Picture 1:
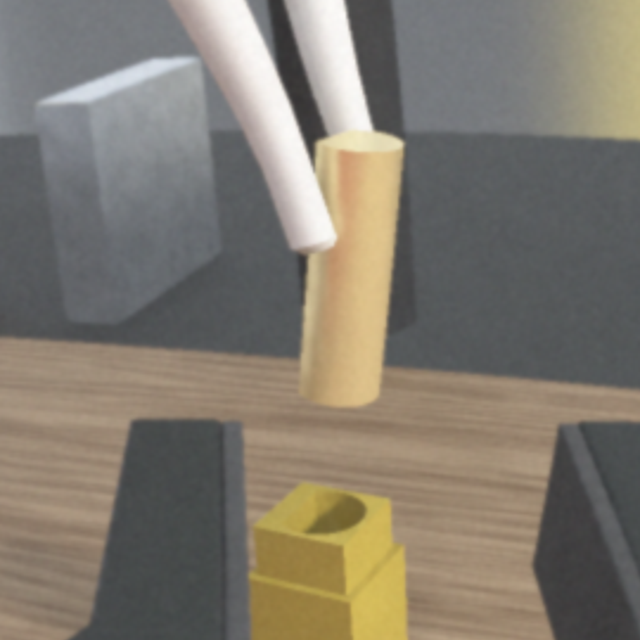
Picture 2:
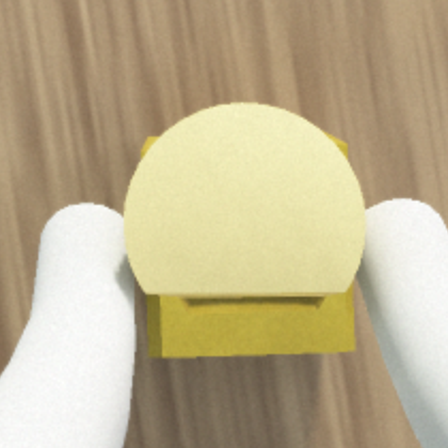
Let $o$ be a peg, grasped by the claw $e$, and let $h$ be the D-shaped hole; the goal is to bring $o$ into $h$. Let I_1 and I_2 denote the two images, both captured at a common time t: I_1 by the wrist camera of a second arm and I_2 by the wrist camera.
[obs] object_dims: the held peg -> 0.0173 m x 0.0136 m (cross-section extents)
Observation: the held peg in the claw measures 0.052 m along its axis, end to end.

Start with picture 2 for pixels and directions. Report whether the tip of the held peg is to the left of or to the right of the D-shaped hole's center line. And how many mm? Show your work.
Tip at x=249, y=247, D-shaped hole at x=251, y=262
Gap along the axis ≈ 29.4 mm
Pushed straight in, it lands at x=240, y=220
Its miss has a component of 10.7 px left
Scale that way ≈ 8.44 px/mm
Offset = 10.7 / 8.44 = 1.3 mm
Answer: 1.3 mm left
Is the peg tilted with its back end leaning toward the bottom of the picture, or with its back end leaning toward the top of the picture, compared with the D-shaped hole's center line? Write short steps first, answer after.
Tip at x=249, y=247
50 mm back along its center line: x=244, y=224
If it were straight, that would be at x=274, y=325
The difference has a component of 99.3 px toward the top of the picture
At about 13.83 px/mm, that's 99.3 / 13.83 = 7.2 mm
Its back end leans asin(7.2 / 50) = 8° that way, so its tip points toward the bottom of the picture
Answer: up
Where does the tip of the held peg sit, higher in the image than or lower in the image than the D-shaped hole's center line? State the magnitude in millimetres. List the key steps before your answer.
Tip at x=249, y=247, D-shaped hole at x=251, y=262
Gap along the axis ≈ 29.4 mm
Pushed straight in, it lands at x=240, y=220
Its miss has a component of 42.1 px toward the top of the picture
Scale that way ≈ 8.43 px/mm
Offset = 42.1 / 8.43 = 5.0 mm
Answer: 5.0 mm higher
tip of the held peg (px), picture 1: x=336, y=388
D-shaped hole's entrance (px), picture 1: x=322, y=512
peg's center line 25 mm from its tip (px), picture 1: x=347, y=273
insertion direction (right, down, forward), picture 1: [0.11, 0.89, 0.45]
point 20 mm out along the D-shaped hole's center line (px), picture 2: x=258, y=284
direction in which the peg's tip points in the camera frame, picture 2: [0.08, 0.15, 0.99]
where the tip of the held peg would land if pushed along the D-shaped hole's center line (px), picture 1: x=345, y=514
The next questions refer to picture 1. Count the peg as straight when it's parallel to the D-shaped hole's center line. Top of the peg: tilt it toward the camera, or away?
Away
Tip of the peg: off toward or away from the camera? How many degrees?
Away, 2°
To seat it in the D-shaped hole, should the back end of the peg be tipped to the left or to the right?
left
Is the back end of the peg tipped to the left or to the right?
right
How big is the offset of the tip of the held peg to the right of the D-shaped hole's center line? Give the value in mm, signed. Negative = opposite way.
4.9
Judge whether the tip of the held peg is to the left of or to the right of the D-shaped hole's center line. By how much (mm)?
4.9 mm right
